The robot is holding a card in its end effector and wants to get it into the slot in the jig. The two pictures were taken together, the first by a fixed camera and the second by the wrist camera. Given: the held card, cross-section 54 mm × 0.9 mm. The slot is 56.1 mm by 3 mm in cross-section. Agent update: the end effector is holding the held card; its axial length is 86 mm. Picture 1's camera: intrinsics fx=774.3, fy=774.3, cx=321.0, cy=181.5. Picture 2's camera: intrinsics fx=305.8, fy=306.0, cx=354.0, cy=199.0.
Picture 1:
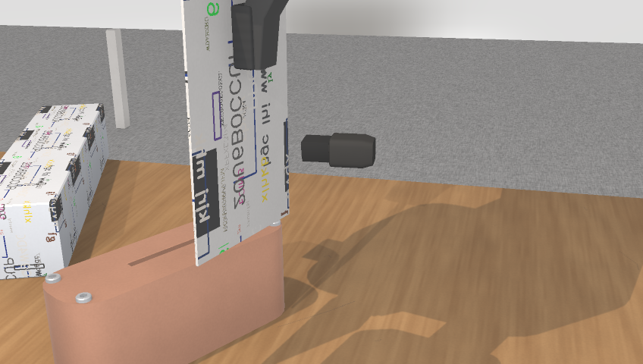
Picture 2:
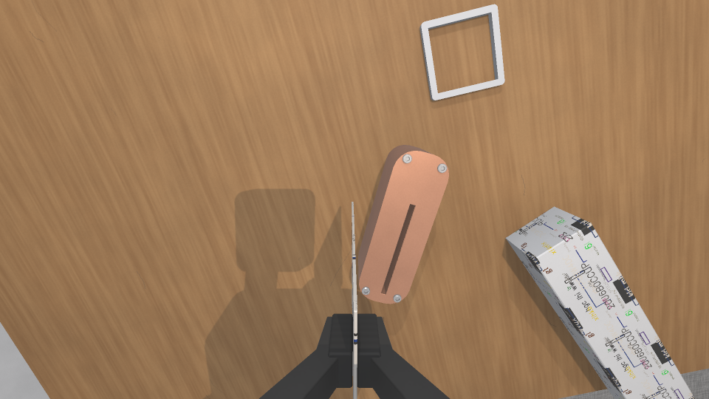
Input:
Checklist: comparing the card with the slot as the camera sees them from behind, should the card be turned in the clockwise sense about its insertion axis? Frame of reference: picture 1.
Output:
Yes

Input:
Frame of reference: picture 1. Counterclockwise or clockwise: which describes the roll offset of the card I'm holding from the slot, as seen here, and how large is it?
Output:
Counterclockwise, 15°.

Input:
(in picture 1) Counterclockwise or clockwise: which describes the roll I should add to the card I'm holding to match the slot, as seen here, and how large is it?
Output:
Clockwise, 15°.

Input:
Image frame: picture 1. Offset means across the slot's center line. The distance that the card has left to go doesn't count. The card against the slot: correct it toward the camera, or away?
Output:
away

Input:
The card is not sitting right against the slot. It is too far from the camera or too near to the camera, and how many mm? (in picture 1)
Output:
Too near to the camera, by 19 mm.

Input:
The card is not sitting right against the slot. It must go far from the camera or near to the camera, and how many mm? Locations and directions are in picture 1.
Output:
Far from the camera, by 19 mm.

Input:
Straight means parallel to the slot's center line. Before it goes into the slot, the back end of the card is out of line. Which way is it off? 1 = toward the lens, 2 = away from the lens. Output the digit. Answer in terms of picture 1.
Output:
2

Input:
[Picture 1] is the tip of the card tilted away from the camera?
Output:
no

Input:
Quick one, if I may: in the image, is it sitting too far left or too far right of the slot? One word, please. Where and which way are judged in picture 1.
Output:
right

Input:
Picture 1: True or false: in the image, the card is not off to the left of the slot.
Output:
True

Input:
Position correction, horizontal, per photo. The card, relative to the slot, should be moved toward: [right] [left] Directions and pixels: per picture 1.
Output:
Left
